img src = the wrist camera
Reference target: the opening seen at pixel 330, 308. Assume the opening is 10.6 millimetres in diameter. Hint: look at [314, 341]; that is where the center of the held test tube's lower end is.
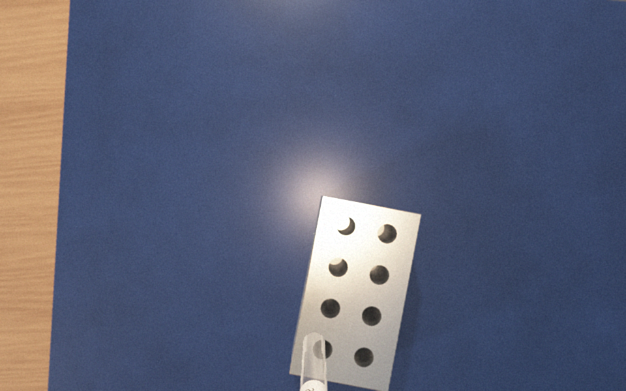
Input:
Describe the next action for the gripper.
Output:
Tilt the held test tube's back end 3 degrees toward the top of the picture, pivoting on its tip. Shift the held test tube 8.8 mm to the right and 6.5 mm toward the top of the picture. Then slide it straight in.

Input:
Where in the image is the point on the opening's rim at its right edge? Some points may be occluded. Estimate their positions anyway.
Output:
[340, 308]

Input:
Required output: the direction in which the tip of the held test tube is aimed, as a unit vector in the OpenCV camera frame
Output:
[0.01, -0.05, 1.00]

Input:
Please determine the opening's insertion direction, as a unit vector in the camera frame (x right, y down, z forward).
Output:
[0.00, 0.00, 1.00]

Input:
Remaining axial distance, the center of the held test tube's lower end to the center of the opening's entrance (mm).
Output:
Hard to tell from nearly end-on: about 20 to 46 mm. A side view would help.

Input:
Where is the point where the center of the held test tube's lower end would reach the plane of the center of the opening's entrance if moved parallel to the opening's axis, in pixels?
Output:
[313, 320]

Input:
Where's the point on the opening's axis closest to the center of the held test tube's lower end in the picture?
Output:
[333, 327]

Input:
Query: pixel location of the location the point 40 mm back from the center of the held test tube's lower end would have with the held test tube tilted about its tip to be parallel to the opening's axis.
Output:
[314, 376]
